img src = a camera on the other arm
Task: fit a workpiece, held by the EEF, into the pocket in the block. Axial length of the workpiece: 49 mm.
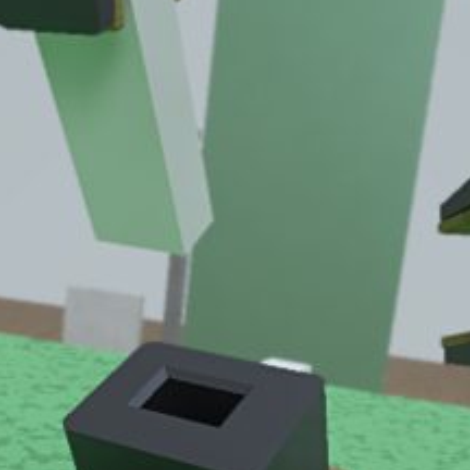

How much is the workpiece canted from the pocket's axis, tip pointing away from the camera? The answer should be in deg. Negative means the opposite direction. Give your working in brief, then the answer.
Tip at (154, 230)
20 mm back along its center line: (125, 109)
If it were straight, that would be at (131, 99)
The difference has a component of 6.3 px closer to the camera
At about 2.08 px/mm, that's 6.3 / 2.08 = 3.0 mm
Its back end leans asin(3.0 / 20) = 9° that way, so its tip points farther from the camera
Answer: 9
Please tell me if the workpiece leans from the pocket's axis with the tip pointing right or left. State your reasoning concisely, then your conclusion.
Tip at (154, 230)
20 mm back along its center line: (125, 109)
If it were straight, that would be at (131, 99)
The difference has a component of 7.4 px left
At about 7.2 px/mm, that's 7.4 / 7.2 = 1.0 mm
Its back end leans asin(1.0 / 20) = 3° that way, so its tip points right
Answer: right
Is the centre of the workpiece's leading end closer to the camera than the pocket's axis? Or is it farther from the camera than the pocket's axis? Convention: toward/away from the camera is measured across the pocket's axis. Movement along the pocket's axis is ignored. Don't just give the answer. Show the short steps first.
Tip at (154, 230), pocket at (190, 395)
Gap along the axis ≈ 33.5 mm
Pushed straight in, it lands at (184, 403)
Its miss has a component of 7.0 px closer to the camera
Scale that way ≈ 3.24 px/mm
Offset = 7.0 / 3.24 = 2.2 mm
Answer: closer
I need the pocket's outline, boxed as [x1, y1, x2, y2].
[137, 371, 244, 421]
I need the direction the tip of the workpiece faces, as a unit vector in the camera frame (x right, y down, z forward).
[0.13, 0.70, 0.70]
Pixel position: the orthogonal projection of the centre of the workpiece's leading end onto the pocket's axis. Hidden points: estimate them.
(161, 223)
